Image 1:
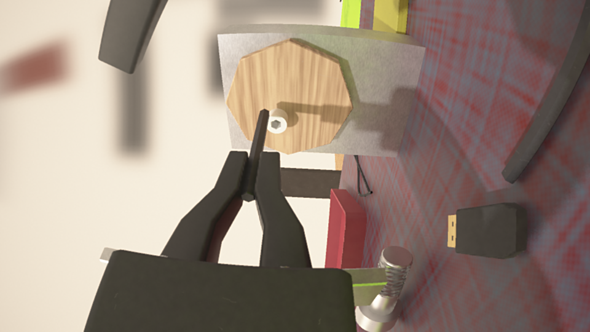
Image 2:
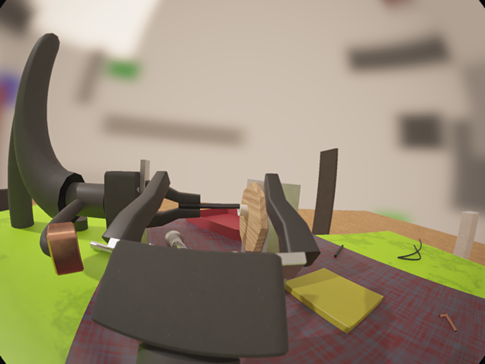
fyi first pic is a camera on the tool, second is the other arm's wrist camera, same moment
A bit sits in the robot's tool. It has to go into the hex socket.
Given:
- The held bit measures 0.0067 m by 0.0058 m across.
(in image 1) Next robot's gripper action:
Swing the bit's tail end 2° left, pivoting on its tip. Shift the bit 9 mm right and 8 mm farther from the camera. Then slide it straight in.
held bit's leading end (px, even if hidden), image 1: (264, 112)
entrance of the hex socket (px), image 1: (276, 124)
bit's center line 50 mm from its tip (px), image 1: (253, 167)
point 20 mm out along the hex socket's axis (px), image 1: (272, 143)
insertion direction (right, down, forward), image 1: [0.06, -0.66, 0.75]
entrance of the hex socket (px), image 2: (238, 210)
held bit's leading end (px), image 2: (239, 206)
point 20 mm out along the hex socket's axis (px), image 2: (222, 209)
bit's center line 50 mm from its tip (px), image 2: (195, 205)
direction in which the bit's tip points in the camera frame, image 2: [0.97, 0.04, 0.26]
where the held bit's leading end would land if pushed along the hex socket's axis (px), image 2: (241, 206)
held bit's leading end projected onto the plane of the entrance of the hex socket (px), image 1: (265, 111)
